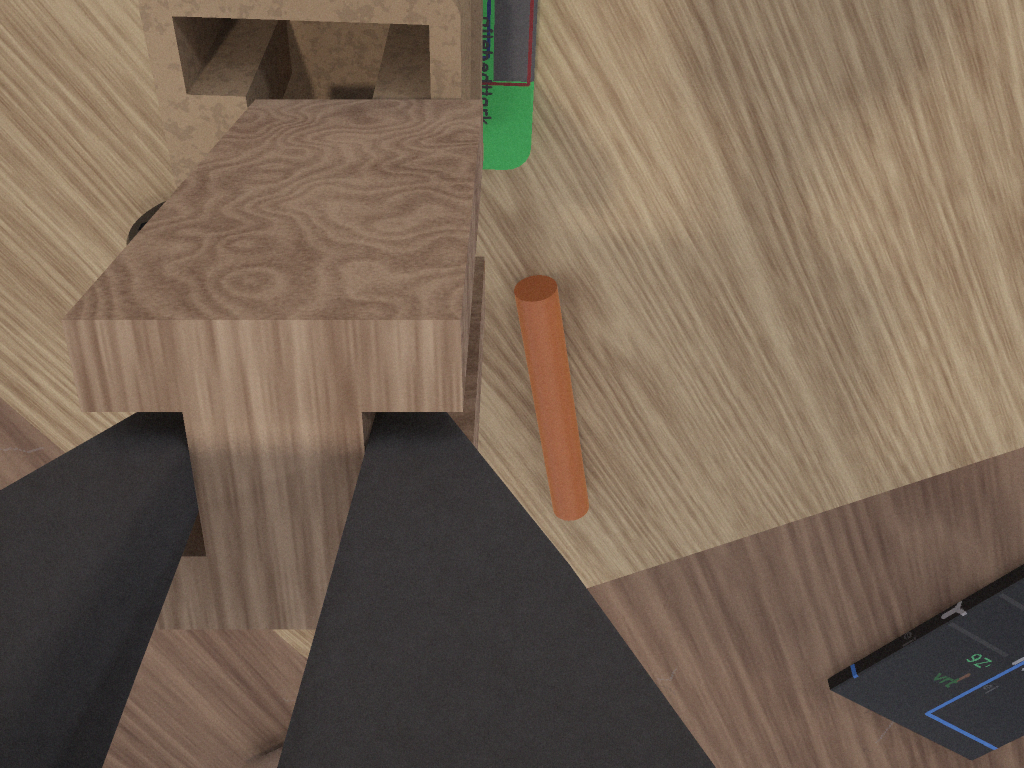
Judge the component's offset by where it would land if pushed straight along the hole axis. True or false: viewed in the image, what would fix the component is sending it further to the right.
False

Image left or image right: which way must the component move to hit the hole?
Image left

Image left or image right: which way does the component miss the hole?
Image right

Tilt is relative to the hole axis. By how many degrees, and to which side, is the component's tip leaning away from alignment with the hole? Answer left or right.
3 degrees, right

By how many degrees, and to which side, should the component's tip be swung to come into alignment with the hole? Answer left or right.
3 degrees, left

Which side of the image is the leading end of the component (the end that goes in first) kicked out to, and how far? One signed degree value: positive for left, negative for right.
-3°

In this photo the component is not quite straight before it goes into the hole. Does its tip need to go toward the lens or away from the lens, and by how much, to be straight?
Toward the lens, 13°

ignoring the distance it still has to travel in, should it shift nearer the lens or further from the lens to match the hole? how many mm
nearer the lens, 5.7 mm

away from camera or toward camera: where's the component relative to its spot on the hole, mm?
away from camera, 5.7 mm

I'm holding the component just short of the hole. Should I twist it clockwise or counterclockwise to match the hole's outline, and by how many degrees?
Clockwise, 2 degrees.
